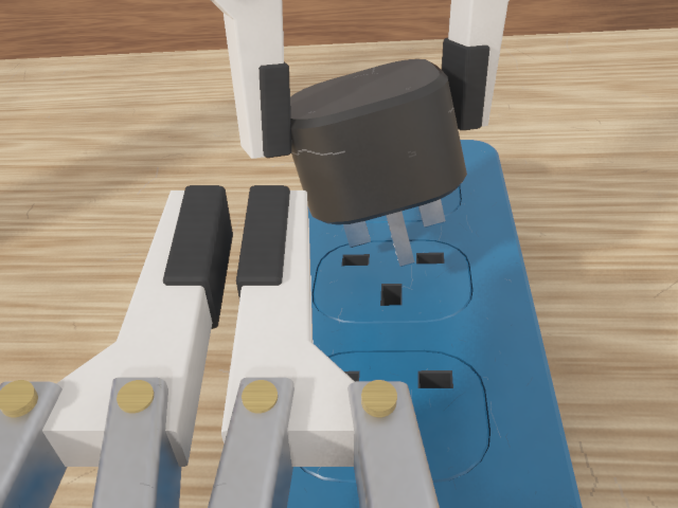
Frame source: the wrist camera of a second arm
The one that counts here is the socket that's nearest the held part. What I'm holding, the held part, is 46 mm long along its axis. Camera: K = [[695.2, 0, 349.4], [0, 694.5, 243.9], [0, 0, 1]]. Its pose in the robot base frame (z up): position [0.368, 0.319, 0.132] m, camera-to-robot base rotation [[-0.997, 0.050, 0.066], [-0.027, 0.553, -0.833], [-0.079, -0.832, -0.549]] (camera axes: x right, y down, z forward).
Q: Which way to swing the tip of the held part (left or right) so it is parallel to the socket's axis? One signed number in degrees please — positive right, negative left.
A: -10.6

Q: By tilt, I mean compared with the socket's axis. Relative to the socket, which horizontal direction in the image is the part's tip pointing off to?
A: Right
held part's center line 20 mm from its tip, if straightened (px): x=398, y=183
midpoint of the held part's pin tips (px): x=401, y=247

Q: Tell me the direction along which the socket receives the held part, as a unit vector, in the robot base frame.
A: [0.00, 0.00, -1.00]

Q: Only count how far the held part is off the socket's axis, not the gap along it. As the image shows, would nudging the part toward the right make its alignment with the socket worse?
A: Yes

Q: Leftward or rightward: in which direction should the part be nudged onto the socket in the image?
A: Leftward
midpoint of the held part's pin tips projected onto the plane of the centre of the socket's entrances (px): x=402, y=277

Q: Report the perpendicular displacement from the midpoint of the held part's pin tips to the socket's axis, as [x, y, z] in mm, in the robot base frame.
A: [3.1, 0.3, 0.0]
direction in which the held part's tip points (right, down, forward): [0.26, 0.87, 0.43]

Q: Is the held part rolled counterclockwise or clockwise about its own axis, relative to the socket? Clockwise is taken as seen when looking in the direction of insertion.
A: counterclockwise

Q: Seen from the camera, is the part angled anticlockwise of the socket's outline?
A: Yes

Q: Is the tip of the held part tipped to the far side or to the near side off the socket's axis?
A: near side

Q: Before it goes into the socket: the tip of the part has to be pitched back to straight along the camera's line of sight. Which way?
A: Away from the lens
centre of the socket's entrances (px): x=392, y=278
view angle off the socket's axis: 53.6 deg

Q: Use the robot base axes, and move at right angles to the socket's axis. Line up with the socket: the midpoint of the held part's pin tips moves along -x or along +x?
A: +x
